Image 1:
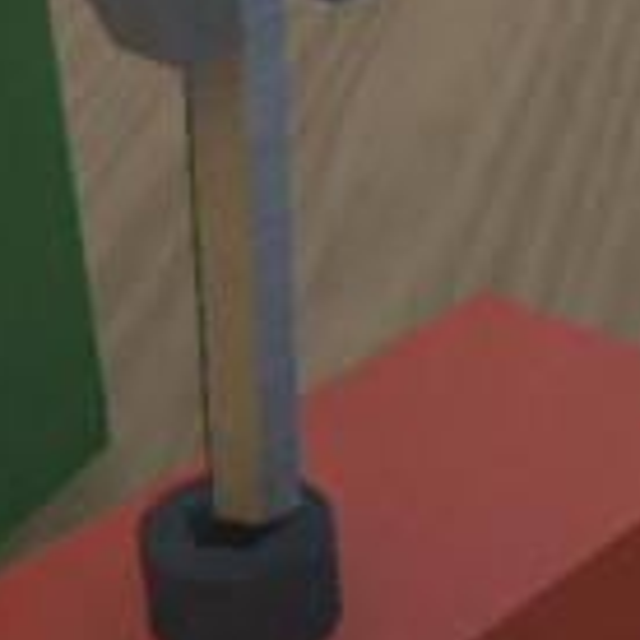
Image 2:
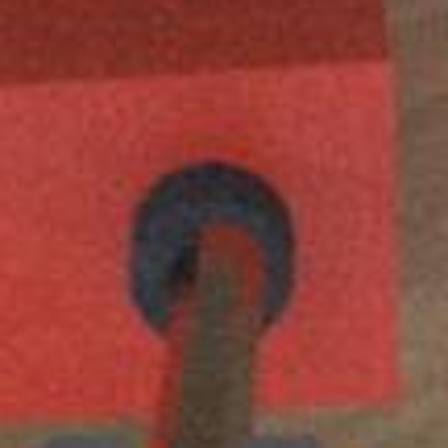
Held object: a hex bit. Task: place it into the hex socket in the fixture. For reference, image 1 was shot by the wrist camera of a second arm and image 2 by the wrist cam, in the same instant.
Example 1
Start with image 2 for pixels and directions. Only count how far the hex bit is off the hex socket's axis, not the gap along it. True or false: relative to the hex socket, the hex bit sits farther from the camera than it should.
False
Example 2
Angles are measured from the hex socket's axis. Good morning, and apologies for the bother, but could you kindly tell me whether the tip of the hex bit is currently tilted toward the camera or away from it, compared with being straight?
Away
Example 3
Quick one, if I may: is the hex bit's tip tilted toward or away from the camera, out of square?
Away
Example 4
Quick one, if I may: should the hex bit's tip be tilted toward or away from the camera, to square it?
Toward
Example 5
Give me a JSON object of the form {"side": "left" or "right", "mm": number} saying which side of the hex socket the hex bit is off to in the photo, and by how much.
{"side": "right", "mm": 1}
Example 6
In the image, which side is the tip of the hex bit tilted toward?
Right
